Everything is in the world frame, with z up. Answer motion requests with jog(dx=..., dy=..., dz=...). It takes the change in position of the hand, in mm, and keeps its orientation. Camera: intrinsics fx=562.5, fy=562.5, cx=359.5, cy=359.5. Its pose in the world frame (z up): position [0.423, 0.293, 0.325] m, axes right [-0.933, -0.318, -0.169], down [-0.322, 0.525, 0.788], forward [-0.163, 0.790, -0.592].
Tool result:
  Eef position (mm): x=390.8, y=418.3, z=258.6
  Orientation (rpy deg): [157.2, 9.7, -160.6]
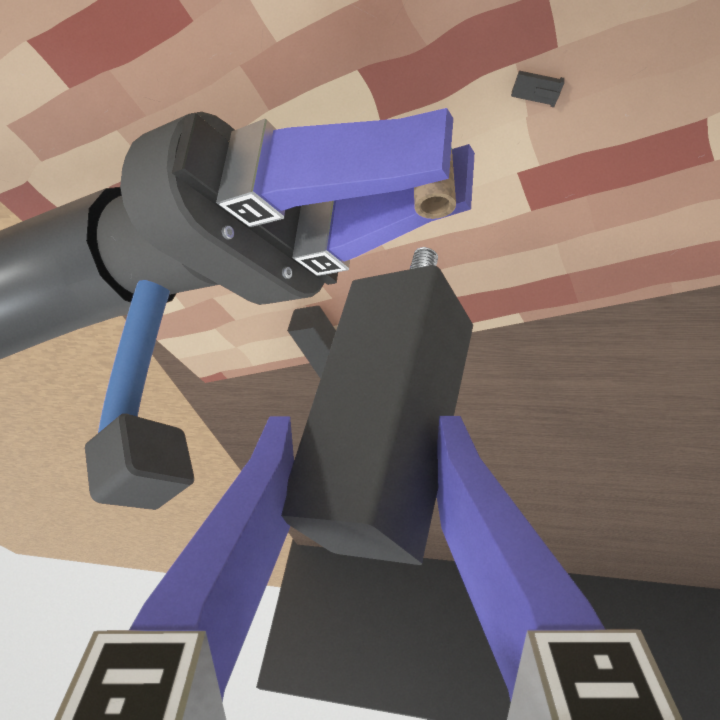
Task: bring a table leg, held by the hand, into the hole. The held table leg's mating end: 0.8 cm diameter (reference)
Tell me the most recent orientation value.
[157.2, 9.7, -160.6]
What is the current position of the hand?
x=390.8, y=418.3, z=258.6
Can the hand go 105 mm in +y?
jog(dx=0.0, dy=105.0, dz=0.0)
